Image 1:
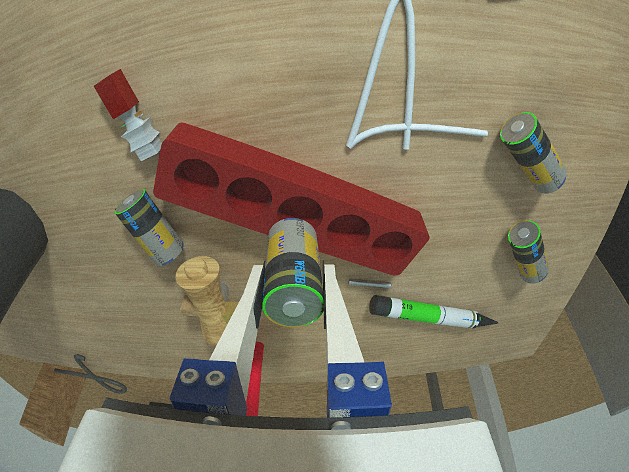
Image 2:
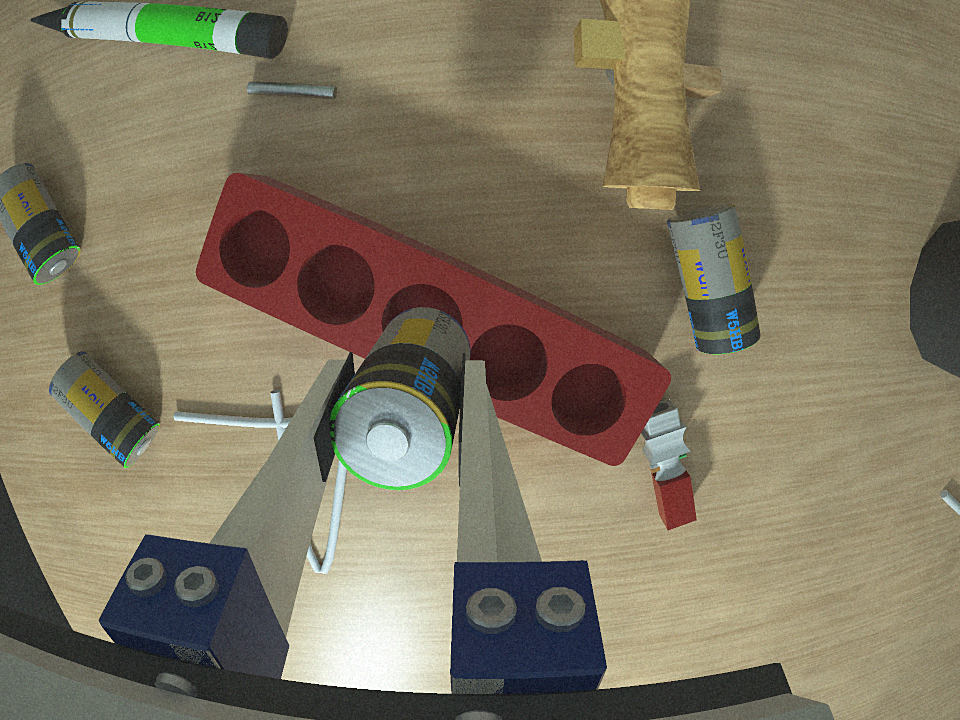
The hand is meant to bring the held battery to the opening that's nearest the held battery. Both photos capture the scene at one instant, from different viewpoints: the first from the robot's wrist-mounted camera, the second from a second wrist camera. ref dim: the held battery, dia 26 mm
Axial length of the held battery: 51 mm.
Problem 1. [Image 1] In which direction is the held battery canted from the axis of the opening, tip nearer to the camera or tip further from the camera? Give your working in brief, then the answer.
Tip at [292, 238]
50 mm back along its center line: [293, 307]
If it were straight, that would be at [286, 315]
The difference has a component of 7.8 px nearer to the camera
At about 1.43 px/mm, that's 7.8 / 1.43 = 5.5 mm
Its rear end leans asin(5.5 / 50) = 6° that way, so its tip points further from the camera
Final answer: Further
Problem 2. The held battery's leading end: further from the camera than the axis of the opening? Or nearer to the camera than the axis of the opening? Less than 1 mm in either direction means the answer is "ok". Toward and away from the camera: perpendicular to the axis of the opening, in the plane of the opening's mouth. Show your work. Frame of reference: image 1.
Image 1: tip at [292, 238], opening at [300, 215]
Image 2: tip at [425, 350], opening at [421, 324]
Let g be the gap along the axis, d the offset away from image 1's camera, and s the offset to the right in image 1
s ≈ -3.6 mm
In image 1 it looks 12.5 mm out along the axis: 0.6 g + 0.8 d + 0.01 s = 12.5
In image 2 it looks 6.3 mm out along the axis: 0.24 g - 0.92 d + 0.31 s = 6.3
Solving: g = 23.5 mm, d = -1.9 mm
Final answer: Nearer
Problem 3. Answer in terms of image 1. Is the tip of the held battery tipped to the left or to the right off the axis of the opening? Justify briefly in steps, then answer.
Tip at [292, 238]
50 mm back along its center line: [293, 307]
If it were straight, that would be at [286, 315]
The difference has a component of 6.5 px to the right
At about 2.39 px/mm, that's 6.5 / 2.39 = 2.7 mm
Its rear end leans asin(2.7 / 50) = 3° that way, so its tip points to the left
Final answer: Left
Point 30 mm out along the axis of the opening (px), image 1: [298, 250]
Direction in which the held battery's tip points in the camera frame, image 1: [-0.06, -0.57, 0.82]
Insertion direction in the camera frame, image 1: [0.01, -0.65, 0.76]
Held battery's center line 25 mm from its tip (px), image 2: [410, 387]
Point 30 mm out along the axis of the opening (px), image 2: [411, 348]
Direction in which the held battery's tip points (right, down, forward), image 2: [0.06, -0.38, 0.92]
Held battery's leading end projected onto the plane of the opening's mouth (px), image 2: [431, 331]
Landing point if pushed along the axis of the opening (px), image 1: [294, 212]
